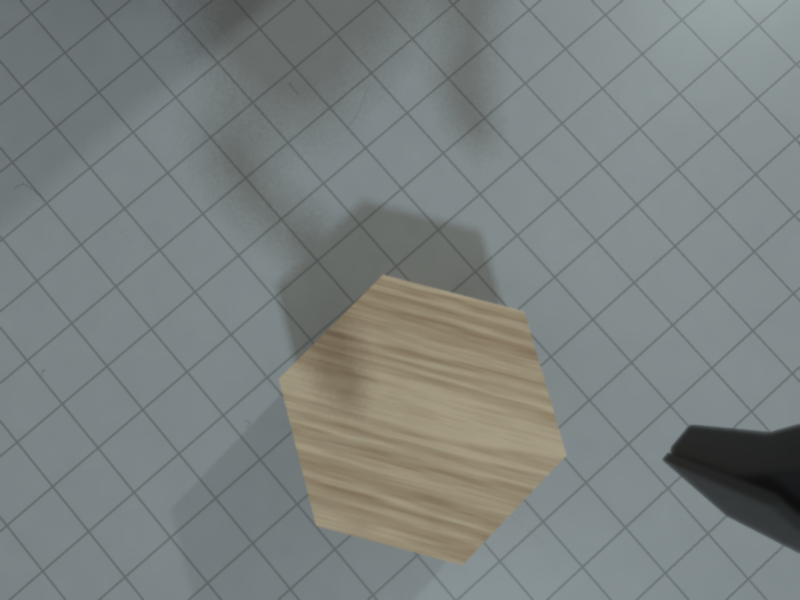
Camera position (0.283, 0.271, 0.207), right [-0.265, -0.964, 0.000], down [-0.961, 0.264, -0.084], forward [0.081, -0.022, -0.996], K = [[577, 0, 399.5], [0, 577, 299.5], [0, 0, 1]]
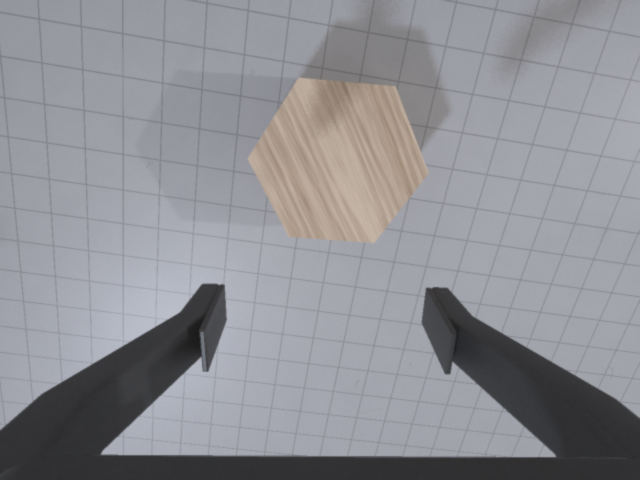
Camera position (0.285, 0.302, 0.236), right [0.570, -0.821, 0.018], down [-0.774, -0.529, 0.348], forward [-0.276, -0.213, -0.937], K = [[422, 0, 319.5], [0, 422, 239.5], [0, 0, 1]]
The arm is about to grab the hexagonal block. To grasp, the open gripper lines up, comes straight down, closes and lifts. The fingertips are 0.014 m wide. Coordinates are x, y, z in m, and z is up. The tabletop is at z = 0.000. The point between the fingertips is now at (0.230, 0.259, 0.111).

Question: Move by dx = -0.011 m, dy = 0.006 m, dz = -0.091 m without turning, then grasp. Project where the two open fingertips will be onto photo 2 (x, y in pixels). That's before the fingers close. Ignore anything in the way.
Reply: (238, 230) and (360, 232)

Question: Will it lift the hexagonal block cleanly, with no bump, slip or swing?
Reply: No.
